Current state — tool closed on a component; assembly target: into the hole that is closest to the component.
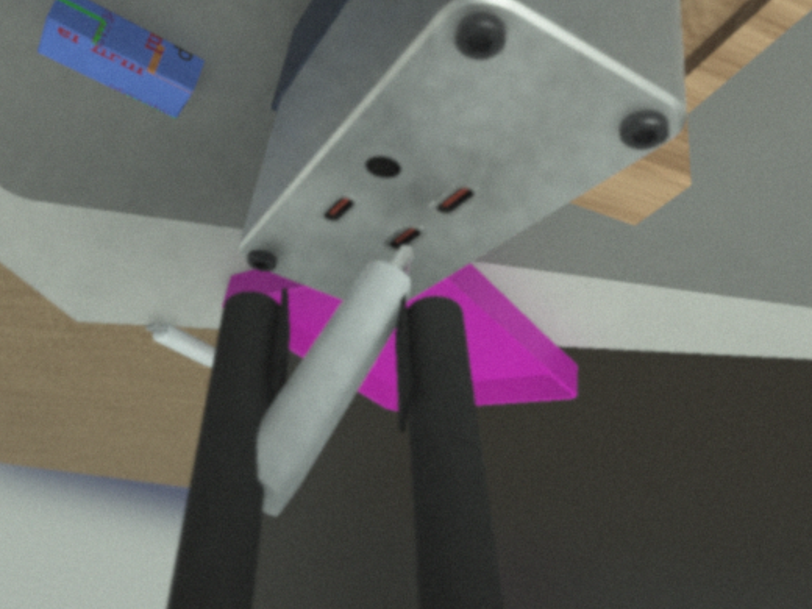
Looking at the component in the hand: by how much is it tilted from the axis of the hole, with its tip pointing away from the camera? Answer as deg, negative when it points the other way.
9
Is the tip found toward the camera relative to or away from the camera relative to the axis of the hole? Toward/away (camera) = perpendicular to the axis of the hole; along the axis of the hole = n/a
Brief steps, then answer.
Tip at [405, 260], hole at [404, 238]
Gap along the axis ≈ 5.8 mm
Pushed straight in, it lands at [409, 232]
Its miss has a component of 7.0 px toward the camera
Scale that way ≈ 2.88 px/mm
Offset = 7.0 / 2.88 = 2.4 mm
Answer: Toward
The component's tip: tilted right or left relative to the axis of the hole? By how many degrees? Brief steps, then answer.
Tip at [405, 260]
30 mm back along its center line: [321, 391]
If it were straight, that would be at [379, 423]
The difference has a component of 61.8 px left
At about 6.4 px/mm, that's 61.8 / 6.4 = 9.7 mm
Its tail end leans asin(9.7 / 30) = 19° that way, so its tip points right
Answer: Right, 19°
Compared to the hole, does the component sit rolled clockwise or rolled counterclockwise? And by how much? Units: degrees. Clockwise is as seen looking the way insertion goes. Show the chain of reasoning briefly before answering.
Across its tip, its midline runs from [399, 257] to [411, 262]
Matched to the hole, that would run from [400, 255] to [410, 264]
So it's rolled about 26° counterclockwise
Answer: Counterclockwise, 26°
